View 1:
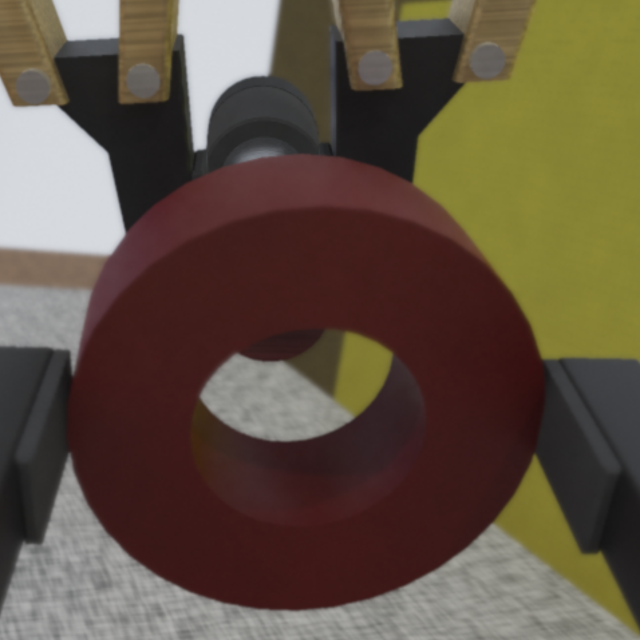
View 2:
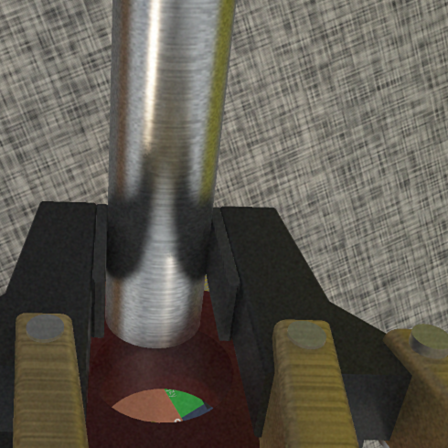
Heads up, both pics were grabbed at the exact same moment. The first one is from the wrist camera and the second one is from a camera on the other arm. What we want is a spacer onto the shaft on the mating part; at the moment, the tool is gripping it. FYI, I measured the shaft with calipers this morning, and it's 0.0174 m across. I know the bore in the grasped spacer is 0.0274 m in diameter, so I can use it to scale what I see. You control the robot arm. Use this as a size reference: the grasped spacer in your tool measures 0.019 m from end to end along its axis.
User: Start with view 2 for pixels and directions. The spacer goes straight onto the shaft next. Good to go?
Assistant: No. Swing the spacer's tail end 4° to the left, pivoting on its leading end. Then guide it straight on.
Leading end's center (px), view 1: (291, 355)
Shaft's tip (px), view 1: (270, 310)
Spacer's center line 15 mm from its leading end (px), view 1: (305, 416)
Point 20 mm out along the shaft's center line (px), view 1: (274, 382)
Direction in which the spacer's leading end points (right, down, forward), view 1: [-0.07, -0.47, 0.88]
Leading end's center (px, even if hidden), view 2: (161, 367)
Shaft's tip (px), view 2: (152, 316)
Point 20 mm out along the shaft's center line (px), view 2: (147, 396)
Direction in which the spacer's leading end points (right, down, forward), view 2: [-0.04, -0.89, -0.46]
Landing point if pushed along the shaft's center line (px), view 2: (166, 315)
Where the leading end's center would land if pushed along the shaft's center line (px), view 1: (287, 312)
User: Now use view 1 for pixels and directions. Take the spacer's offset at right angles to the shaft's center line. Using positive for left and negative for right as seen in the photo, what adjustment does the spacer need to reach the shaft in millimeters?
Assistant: +2.5 mm
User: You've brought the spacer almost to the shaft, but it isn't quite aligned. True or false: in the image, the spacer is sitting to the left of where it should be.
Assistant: False
